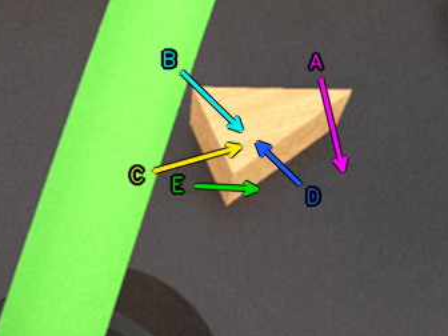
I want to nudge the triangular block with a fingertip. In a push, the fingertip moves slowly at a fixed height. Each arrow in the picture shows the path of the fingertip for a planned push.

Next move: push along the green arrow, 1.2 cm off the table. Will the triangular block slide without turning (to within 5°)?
No
